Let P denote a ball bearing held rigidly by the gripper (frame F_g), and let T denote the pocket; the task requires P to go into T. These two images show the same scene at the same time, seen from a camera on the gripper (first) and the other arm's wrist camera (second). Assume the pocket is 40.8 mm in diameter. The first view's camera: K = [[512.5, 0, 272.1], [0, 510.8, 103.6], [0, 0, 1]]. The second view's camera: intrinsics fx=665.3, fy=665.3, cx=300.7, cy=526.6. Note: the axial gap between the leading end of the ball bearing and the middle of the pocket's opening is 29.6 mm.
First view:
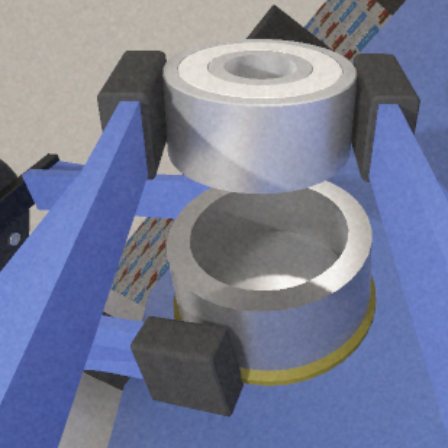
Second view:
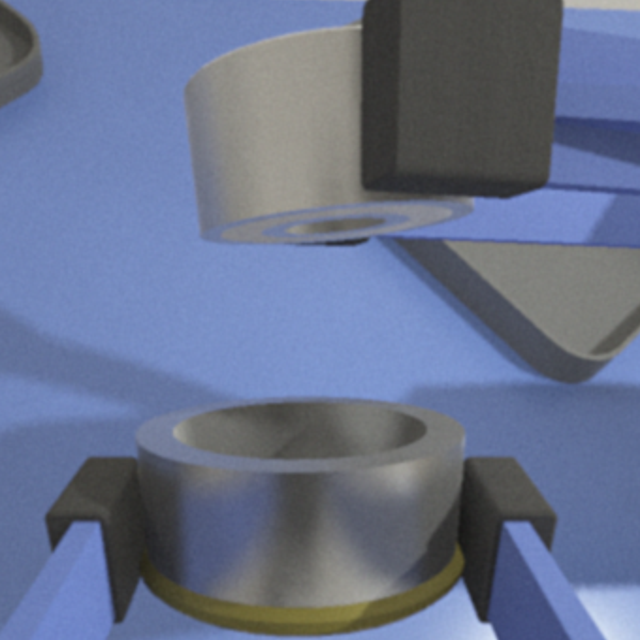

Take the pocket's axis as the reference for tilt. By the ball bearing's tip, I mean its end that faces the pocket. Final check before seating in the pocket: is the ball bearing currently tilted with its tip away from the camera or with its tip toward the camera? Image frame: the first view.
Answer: It is tilted with its tip 3° toward the camera.
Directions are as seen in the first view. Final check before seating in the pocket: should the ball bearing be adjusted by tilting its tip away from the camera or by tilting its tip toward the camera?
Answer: It should be adjusted by tilting its tip 3° away from the camera.
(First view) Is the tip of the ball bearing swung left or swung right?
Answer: It's swung left.
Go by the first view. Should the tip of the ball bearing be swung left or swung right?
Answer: It should be swung right.
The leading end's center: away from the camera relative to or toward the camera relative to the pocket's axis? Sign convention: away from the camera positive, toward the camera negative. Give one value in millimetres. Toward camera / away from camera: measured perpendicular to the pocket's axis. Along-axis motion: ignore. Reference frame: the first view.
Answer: -5.8
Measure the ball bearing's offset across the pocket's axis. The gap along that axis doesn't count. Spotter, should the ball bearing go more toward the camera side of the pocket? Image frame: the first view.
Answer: No
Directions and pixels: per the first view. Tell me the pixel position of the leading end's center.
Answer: [259, 143]
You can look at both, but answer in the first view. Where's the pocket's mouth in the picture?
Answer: [268, 229]
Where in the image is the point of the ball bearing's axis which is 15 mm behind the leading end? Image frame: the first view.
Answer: [260, 80]
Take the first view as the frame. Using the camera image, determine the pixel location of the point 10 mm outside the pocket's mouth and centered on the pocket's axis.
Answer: [266, 198]
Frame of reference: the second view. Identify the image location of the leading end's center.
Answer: [335, 226]
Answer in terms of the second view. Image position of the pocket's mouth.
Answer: [300, 425]
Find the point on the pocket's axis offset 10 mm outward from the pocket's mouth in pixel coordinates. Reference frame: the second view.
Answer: [299, 363]
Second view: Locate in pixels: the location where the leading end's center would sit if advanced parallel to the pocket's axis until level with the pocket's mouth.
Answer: [333, 422]
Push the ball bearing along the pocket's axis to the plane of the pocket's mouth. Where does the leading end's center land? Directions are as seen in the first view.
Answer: [268, 245]
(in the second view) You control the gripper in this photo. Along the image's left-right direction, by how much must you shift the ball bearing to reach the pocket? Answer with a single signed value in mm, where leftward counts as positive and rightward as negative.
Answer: +5.5 mm
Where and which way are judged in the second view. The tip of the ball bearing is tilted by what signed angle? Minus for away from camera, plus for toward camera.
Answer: +4°
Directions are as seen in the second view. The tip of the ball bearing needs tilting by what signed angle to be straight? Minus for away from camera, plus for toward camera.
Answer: -4°
